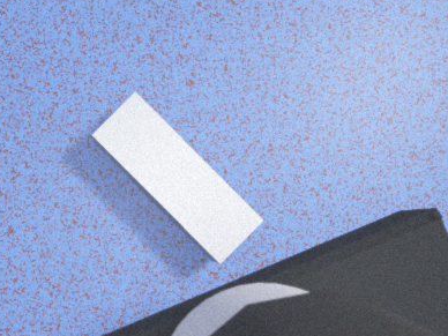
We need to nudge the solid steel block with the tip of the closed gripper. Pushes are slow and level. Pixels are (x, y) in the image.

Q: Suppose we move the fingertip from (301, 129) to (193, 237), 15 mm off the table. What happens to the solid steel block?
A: It slides, and turns clockwise by about 45° (seen from above).
